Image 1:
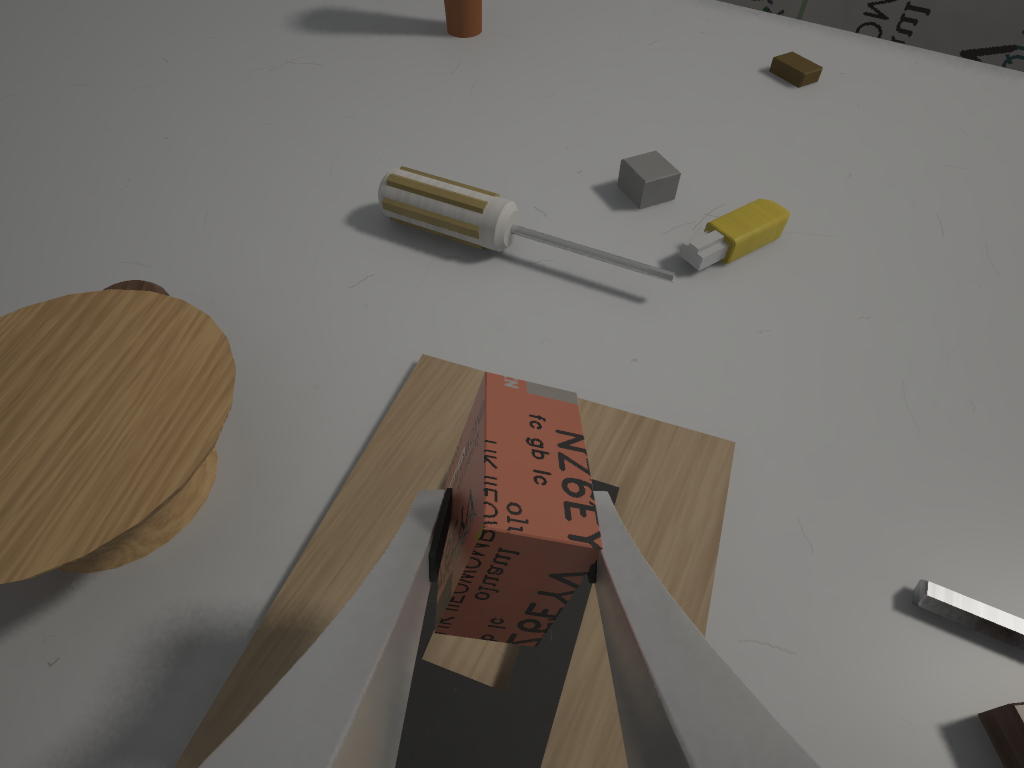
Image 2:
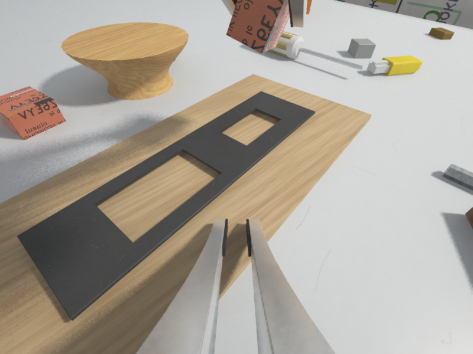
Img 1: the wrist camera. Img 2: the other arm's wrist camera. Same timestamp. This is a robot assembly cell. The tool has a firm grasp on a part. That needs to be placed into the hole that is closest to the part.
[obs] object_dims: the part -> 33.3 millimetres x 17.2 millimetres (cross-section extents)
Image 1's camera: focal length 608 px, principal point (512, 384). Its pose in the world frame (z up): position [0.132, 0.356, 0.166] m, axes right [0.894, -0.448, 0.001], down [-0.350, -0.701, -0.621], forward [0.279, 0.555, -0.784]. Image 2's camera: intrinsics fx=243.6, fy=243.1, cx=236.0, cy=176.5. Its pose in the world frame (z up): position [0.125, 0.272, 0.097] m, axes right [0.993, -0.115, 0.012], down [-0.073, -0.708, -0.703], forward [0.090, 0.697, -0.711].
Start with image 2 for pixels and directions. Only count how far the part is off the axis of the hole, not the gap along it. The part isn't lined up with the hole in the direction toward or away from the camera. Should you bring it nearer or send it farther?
Farther
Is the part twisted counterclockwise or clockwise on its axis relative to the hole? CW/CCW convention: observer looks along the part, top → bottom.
Counterclockwise
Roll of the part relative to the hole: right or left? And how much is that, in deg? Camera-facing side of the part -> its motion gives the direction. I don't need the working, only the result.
Right, 19.5°
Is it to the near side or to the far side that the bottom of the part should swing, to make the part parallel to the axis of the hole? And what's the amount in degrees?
Far side, 7.2°
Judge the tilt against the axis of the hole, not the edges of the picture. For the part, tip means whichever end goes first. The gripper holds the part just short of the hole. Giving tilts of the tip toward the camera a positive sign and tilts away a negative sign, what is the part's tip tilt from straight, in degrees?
+7.2°
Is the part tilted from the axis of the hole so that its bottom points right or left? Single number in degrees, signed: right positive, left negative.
-20.6
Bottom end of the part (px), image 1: (486, 553)
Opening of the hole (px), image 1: (490, 600)
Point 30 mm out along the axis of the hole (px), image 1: (486, 554)
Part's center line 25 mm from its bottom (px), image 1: (531, 463)
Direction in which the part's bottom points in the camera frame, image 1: [-0.31, 0.74, 0.60]
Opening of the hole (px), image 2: (251, 125)
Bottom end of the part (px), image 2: (253, 41)
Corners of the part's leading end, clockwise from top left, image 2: (225, 35), (247, 32), (275, 47), (261, 53)
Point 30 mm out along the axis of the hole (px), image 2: (254, 80)
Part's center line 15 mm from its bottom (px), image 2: (267, 6)
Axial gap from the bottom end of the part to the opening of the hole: 52.6 mm
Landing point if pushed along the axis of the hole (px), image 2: (248, 133)
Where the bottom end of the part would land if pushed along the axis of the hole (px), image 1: (493, 637)
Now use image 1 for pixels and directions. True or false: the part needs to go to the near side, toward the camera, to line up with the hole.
False
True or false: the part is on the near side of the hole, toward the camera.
True
